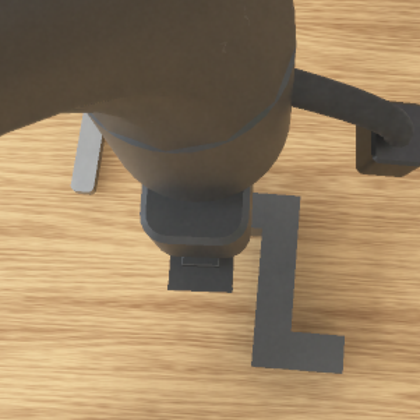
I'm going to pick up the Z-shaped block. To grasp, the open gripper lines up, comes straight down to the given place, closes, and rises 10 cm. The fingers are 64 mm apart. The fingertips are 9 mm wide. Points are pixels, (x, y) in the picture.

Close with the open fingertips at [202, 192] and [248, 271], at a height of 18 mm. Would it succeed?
No
